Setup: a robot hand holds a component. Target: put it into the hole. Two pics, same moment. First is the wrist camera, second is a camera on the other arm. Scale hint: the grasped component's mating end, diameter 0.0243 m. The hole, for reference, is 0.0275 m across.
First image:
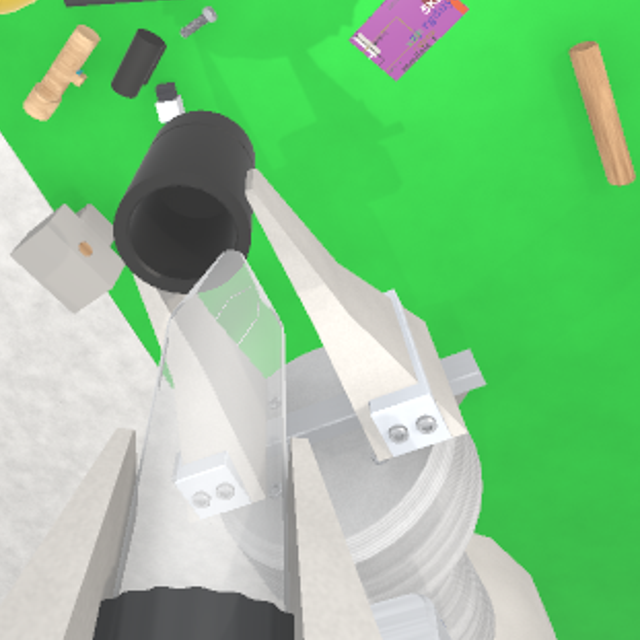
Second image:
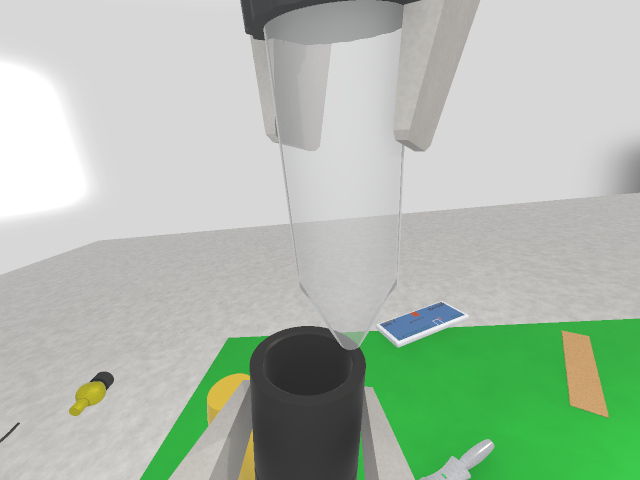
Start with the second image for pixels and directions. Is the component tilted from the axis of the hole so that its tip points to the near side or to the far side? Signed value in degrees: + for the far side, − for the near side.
10
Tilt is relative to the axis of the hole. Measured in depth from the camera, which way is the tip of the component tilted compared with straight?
Away from the camera
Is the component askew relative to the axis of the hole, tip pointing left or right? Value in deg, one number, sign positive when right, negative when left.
6
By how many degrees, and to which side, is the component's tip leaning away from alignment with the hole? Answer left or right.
6 degrees, right
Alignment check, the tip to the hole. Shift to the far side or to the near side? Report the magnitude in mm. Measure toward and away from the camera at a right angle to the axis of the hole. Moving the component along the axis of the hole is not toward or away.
far side, 6.0 mm
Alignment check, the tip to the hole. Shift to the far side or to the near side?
far side
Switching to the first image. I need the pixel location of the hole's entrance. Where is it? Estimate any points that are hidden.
(181, 235)
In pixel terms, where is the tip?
(232, 259)
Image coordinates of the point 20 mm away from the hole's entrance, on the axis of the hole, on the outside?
(169, 280)
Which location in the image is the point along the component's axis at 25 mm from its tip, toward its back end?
(224, 346)
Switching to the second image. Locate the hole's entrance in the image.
(308, 358)
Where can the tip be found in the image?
(350, 341)
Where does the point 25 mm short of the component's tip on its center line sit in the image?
(346, 263)
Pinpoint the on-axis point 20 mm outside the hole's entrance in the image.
(309, 300)
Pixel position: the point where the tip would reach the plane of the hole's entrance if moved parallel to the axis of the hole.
(348, 374)
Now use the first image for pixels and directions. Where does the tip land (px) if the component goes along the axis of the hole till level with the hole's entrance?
(234, 236)
